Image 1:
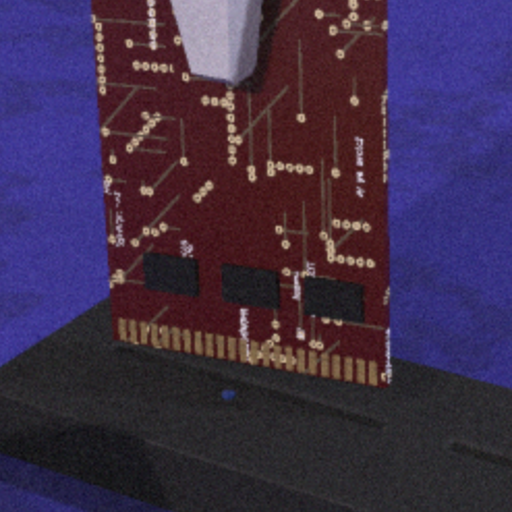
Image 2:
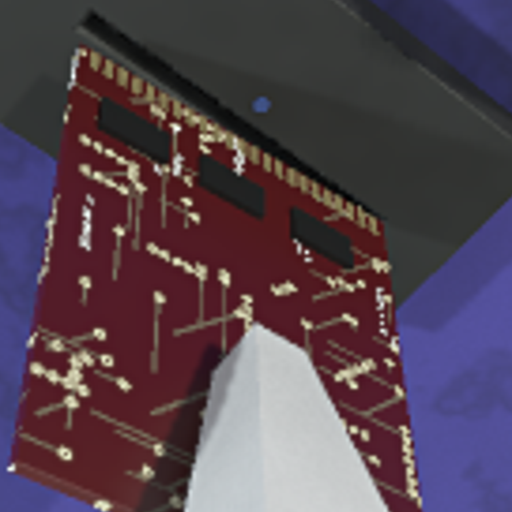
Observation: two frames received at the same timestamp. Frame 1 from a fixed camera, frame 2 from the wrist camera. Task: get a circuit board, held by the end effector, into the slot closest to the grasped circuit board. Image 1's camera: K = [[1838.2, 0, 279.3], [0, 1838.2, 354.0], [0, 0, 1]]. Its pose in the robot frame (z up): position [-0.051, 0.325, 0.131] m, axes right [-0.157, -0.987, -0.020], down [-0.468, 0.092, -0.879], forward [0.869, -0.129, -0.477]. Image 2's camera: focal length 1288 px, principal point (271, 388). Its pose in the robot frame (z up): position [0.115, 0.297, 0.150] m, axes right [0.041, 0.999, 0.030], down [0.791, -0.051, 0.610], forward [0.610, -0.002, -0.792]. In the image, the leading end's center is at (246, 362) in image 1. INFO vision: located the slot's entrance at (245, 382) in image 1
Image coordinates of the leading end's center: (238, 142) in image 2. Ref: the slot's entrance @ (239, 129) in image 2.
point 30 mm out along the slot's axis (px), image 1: (239, 202)
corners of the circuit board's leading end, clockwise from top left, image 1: (115, 341), (121, 337), (387, 385), (382, 389)
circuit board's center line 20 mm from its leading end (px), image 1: (241, 236)
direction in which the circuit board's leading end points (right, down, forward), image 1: [0.03, 0.93, 0.36]
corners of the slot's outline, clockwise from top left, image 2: (91, 13), (382, 220), (371, 232), (80, 28)
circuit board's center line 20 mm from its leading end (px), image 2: (239, 237)
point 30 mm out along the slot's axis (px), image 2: (242, 246)
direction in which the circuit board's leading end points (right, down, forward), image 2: [-0.02, -0.71, 0.70]
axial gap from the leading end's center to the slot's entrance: 3.5 mm
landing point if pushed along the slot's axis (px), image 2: (237, 130)
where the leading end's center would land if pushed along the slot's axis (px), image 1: (247, 382)
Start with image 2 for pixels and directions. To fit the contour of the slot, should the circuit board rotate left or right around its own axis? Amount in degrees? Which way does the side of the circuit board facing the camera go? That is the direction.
3° right
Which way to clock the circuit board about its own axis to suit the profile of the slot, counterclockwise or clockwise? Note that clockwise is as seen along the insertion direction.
clockwise
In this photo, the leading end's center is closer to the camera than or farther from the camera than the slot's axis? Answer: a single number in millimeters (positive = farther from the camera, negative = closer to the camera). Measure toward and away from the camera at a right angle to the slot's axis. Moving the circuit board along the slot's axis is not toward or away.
0.0
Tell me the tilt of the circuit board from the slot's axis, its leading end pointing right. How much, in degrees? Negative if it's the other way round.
0
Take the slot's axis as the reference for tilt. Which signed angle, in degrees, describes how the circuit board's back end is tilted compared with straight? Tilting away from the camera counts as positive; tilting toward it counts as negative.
+8°
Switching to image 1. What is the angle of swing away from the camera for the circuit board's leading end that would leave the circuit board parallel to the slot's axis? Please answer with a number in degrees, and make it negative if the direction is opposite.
8
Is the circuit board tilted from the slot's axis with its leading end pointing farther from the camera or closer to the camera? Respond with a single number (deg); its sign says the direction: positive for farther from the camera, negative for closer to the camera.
-8
